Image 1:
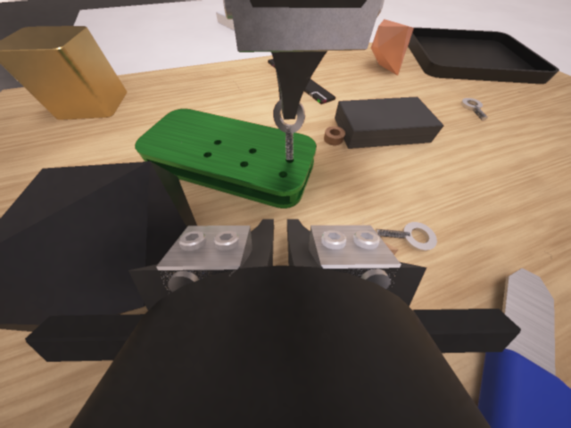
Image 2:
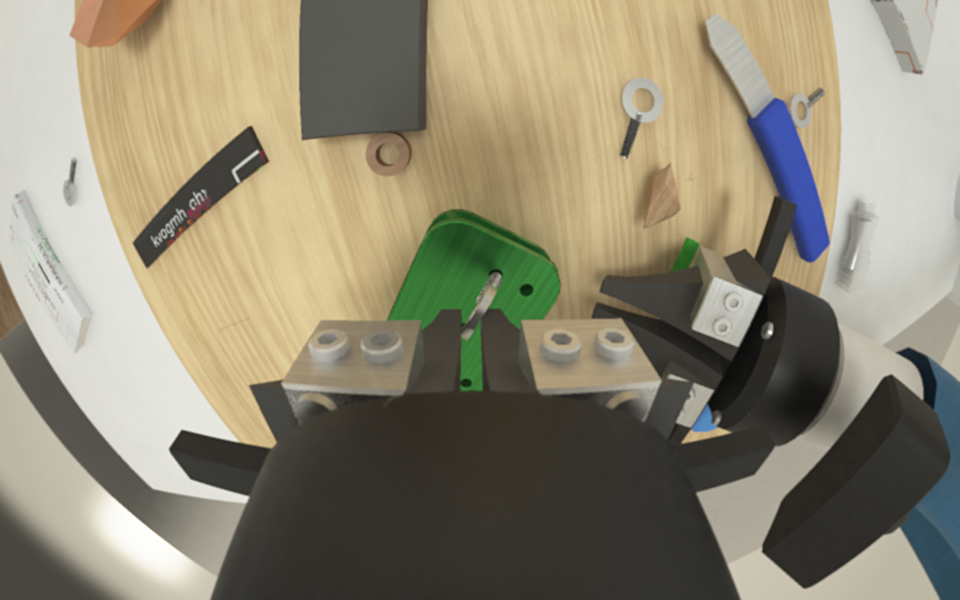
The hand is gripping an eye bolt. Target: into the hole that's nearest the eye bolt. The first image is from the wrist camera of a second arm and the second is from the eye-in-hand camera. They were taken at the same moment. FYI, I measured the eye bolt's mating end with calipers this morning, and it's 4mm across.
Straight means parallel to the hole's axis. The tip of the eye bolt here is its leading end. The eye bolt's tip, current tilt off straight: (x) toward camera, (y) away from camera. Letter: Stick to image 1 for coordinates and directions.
x

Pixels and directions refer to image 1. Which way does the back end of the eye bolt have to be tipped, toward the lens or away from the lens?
Toward the lens

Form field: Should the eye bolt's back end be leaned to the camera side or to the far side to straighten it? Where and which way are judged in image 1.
The back end should be leaned 16° to the camera side.

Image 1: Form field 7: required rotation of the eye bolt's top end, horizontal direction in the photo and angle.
Right, 3°

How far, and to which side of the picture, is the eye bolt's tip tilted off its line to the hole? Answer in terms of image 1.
3° to the right
